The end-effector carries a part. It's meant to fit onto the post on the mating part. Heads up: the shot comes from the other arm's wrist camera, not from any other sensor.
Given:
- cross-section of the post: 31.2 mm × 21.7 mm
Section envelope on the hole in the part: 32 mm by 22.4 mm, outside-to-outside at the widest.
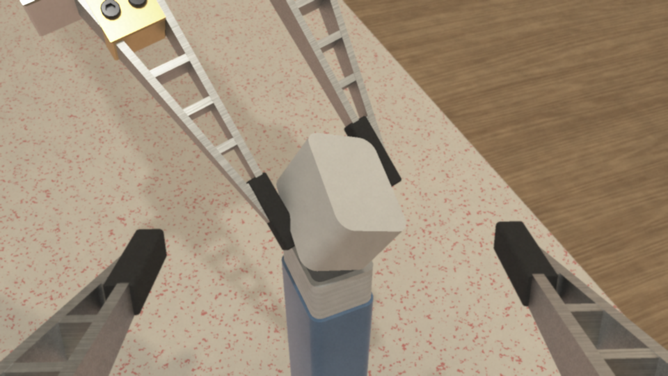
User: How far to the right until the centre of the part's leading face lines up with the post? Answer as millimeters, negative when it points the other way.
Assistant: 1

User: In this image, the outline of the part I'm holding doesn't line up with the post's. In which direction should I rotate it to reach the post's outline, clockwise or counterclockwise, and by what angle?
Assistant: Counterclockwise, 2°.

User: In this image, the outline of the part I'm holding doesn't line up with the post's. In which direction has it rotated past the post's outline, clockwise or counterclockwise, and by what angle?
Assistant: Clockwise, 2°.

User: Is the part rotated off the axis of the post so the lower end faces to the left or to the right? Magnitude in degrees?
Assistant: Left, 29 deg

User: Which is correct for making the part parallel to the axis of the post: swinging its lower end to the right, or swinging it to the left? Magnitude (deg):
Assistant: Right, 29 deg

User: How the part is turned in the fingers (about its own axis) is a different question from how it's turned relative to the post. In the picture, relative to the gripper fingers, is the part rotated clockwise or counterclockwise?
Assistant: It's rotated clockwise.

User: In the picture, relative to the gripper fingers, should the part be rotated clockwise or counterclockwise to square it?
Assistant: It should be rotated counterclockwise.

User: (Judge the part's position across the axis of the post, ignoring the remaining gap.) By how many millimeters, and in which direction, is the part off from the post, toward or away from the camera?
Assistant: 3 mm toward the camera

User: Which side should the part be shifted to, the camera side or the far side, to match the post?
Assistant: The far side, 3 mm.

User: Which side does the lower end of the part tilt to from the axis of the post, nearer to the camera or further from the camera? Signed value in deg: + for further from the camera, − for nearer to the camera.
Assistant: 5

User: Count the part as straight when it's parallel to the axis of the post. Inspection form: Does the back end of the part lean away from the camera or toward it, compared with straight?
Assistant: The back end leans 5° toward the camera.

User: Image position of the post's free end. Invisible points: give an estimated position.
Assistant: (326, 244)

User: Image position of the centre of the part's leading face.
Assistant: (321, 222)

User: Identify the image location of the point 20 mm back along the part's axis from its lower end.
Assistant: (354, 184)

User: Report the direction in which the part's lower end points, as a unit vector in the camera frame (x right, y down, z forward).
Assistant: [-0.49, 0.59, 0.65]

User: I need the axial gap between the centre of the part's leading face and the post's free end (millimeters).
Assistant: 13 mm

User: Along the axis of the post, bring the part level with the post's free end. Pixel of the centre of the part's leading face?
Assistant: (321, 250)
